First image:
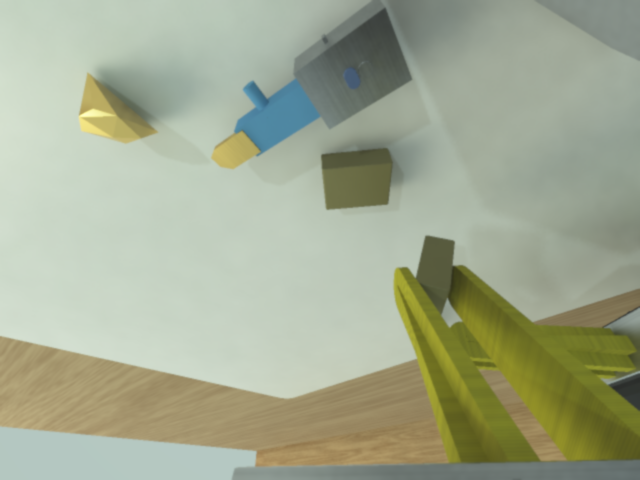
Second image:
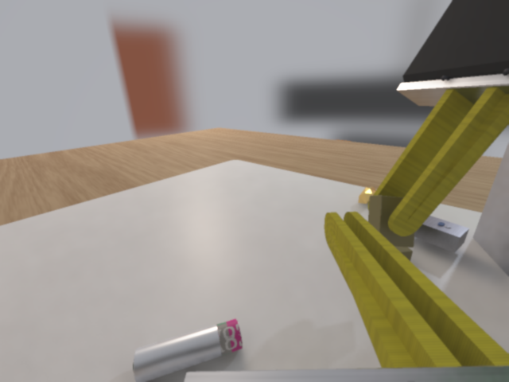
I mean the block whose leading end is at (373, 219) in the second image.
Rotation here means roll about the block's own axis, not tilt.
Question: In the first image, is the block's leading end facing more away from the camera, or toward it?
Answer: Away
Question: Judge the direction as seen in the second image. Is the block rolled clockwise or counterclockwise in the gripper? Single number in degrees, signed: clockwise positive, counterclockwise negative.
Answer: -23
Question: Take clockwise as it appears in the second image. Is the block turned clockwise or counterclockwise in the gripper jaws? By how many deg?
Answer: 23° counterclockwise
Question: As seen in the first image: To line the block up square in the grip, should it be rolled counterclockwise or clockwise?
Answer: Counterclockwise
